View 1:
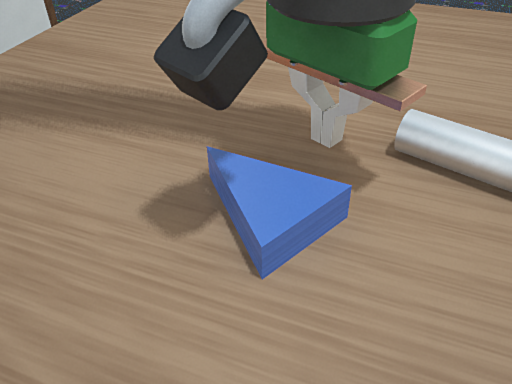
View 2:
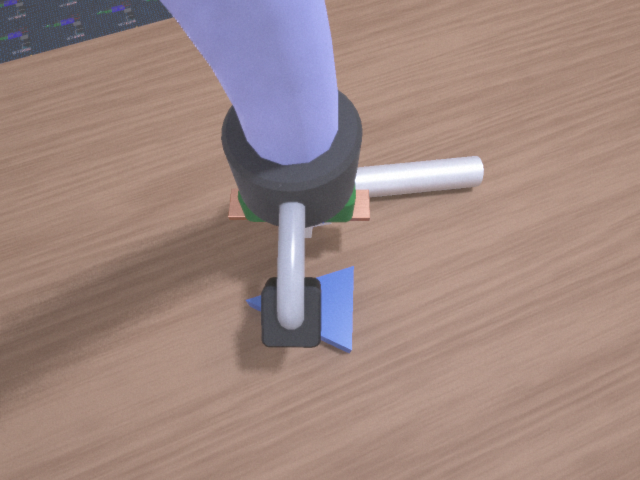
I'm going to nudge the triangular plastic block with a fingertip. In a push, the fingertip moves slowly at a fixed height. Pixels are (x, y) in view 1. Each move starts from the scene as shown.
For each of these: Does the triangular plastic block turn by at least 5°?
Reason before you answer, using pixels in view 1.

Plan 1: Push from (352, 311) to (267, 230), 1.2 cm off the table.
Center of mass: (271, 205)
Looking along the push, its line passes 1.4 cm left of the center of mass.
Pushing on the left turns it clockwise.
Answer: Yes.

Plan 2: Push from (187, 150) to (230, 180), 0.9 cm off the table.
Center of mass: (271, 205)
The line of the push goes through the center of mass.
That leaves almost no lever to turn it.
Answer: No.

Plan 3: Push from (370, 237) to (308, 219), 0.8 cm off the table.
Center of mass: (271, 205)
The line of the push goes through the center of mass.
That leaves almost no lever to turn it.
Answer: No.

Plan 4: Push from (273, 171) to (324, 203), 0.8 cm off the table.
Center of mass: (271, 205)
Looking along the push, its line passes 2.4 cm left of the center of mass.
Pushing on the left turns it clockwise.
Answer: Yes.

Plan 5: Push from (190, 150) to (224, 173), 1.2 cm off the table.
Center of mass: (271, 205)
The line of the push goes through the center of mass.
That leaves almost no lever to turn it.
Answer: No.
